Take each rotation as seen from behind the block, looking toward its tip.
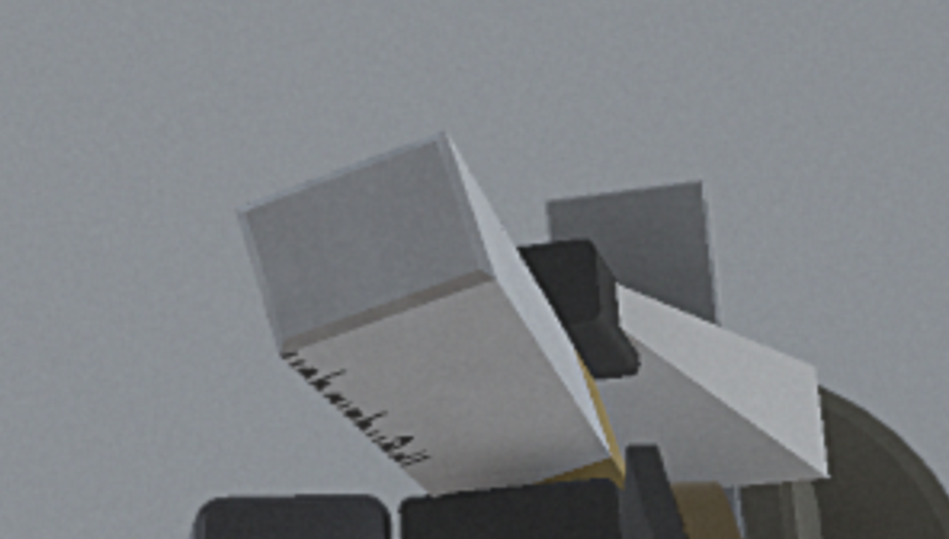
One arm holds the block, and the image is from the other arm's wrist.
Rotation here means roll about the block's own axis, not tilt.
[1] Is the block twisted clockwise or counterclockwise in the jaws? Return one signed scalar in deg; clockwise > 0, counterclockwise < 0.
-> 14
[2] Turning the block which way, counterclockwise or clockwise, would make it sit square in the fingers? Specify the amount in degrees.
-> 14 degrees counterclockwise
